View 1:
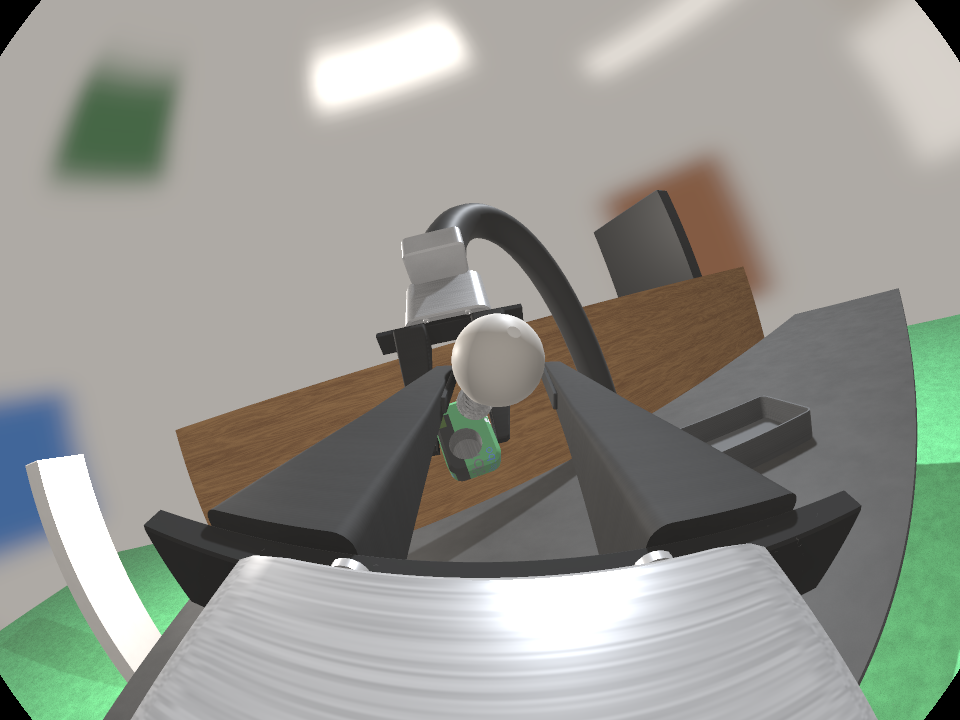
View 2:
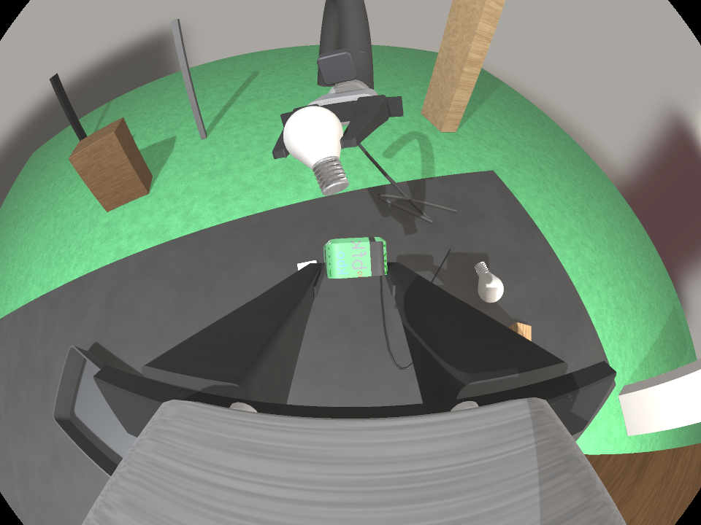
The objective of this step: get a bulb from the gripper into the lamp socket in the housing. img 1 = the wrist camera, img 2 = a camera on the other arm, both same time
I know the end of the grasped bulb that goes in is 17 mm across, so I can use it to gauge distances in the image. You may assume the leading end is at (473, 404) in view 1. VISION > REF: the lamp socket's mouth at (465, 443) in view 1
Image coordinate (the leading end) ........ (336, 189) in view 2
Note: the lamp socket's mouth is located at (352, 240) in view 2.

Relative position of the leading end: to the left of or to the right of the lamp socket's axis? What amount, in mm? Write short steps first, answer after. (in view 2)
Leading end at (336, 189), lamp socket at (352, 240)
Gap along the axis ≈ 29.0 mm
Pushed straight in, it lands at (339, 240)
Its miss has a component of 13.7 px to the left
Scale that way ≈ 1.78 px/mm
Offset = 13.7 / 1.78 = 7.7 mm
=> left, 7.7 mm
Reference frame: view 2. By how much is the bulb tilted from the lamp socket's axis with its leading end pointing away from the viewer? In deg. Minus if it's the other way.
-2
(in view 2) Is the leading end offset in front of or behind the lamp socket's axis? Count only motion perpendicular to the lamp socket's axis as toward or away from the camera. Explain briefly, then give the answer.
View 2: leading end at (336, 189), lamp socket at (352, 240)
View 1: leading end at (473, 404), lamp socket at (465, 443)
Let g be the gap along the axis, d the offset away from view 2's camera, and s the offset to the right in view 2
s ≈ -7.7 mm
In view 2 it looks 29.4 mm out along the axis: 1.0 g - 0.05 d = 29.4
In view 1 it looks 16.7 mm out along the axis: 0.35 g - 0.94 d + 0.06 s = 16.7
Solving: g = 29.0 mm, d = -7.4 mm
=> in front
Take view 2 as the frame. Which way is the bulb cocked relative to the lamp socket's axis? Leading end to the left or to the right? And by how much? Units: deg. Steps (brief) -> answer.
Leading end at (336, 189)
50 mm back along its center line: (306, 120)
If it were straight, that would be at (332, 112)
The difference has a component of 26.3 px to the left
At about 1.64 px/mm, that's 26.3 / 1.64 = 16.0 mm
Its tail end leans asin(16.0 / 50) = 19° that way, so its leading end points to the right
=> right, 19 deg
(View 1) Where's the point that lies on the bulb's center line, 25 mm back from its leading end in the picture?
(488, 377)
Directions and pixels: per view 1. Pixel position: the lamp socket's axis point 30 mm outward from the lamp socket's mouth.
(459, 421)
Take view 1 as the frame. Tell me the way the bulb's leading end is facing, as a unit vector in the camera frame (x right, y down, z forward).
[-0.27, 0.54, 0.80]
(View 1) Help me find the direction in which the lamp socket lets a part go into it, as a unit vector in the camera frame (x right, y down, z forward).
[0.06, 0.53, 0.84]
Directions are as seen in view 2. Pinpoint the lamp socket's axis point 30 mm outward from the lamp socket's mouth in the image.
(349, 190)
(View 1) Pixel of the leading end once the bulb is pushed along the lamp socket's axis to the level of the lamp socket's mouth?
(476, 428)
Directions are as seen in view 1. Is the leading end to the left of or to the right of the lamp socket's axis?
right
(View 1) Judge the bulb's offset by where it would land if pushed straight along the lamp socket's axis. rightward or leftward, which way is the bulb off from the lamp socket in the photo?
rightward
